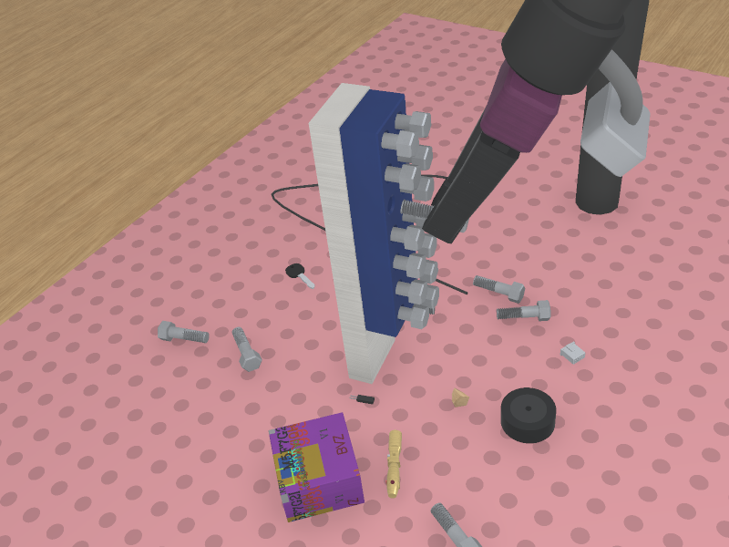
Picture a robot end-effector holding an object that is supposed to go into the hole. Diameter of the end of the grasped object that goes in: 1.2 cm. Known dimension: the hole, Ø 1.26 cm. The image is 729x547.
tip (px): (402,206)
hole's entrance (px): (391,204)
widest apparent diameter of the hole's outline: 16 px
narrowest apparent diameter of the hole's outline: 5 px
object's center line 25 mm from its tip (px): (433,213)
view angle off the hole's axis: 71°
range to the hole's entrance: 68.1 cm
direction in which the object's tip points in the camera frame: [-0.96, -0.22, 0.19]
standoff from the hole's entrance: 11.8 mm
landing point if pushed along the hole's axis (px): (388,204)
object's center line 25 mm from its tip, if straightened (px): (432,211)
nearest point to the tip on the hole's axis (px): (405,207)

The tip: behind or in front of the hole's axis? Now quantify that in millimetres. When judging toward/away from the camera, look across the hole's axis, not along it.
Unclear from this view: somewhere between 15.0 mm in front and 4.0 mm in front. A closer look or another angle would help.

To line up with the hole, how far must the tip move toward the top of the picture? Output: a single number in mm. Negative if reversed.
-0.2

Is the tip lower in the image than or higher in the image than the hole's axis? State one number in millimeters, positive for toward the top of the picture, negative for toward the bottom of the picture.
0.2

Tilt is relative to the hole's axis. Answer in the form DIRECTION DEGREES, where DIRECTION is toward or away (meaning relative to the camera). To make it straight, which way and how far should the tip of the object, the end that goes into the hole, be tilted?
away 9

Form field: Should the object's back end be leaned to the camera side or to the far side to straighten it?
The back end should be leaned 9° to the camera side.
